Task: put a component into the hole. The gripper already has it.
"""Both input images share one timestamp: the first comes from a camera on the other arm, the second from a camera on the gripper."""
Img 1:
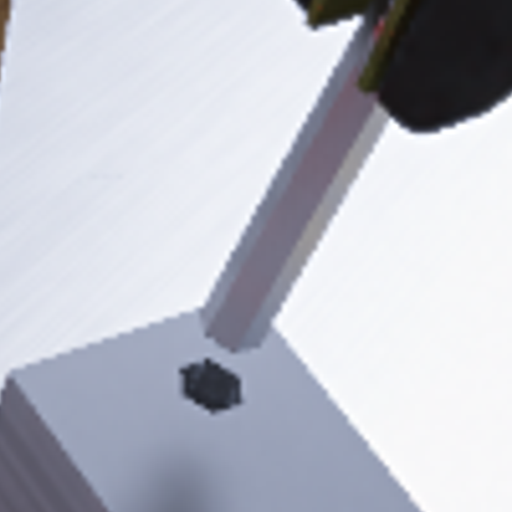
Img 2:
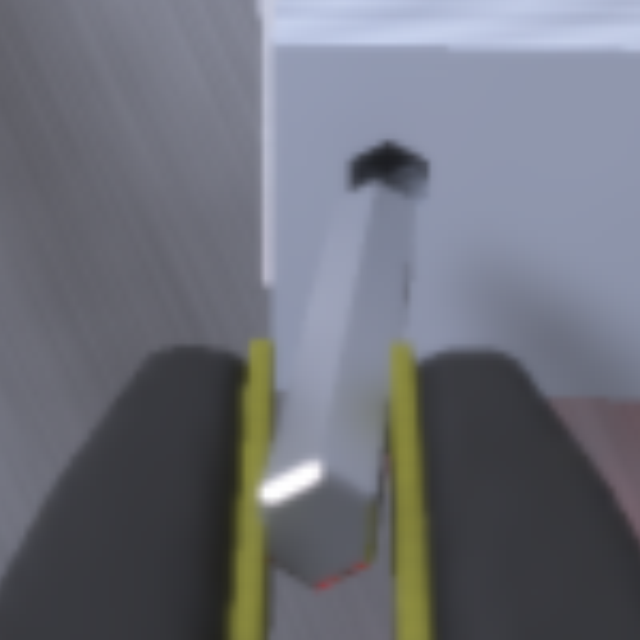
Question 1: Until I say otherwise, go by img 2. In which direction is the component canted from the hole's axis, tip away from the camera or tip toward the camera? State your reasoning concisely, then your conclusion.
If it were straight, the component would be seen about 28° from end-on
It's seen about 18° from end-on
Its back end leans 28 - 18 = 10° toward the camera, so its tip points away from the camera
Final answer: Away
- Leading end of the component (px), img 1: (227, 332)
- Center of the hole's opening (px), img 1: (211, 385)
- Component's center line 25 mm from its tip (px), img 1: (346, 123)
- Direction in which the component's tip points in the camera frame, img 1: [-0.47, 0.73, 0.50]
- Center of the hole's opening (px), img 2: (388, 181)
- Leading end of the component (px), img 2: (376, 223)
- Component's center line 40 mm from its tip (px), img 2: (332, 449)
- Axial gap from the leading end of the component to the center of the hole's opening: 6.7 mm
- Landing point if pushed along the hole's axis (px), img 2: (376, 180)
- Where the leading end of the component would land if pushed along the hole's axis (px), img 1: (206, 378)
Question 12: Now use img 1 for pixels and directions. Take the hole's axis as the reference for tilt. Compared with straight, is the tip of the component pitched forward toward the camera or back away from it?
The tip is pitched forward toward the camera.
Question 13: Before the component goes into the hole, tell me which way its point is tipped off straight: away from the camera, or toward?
Toward
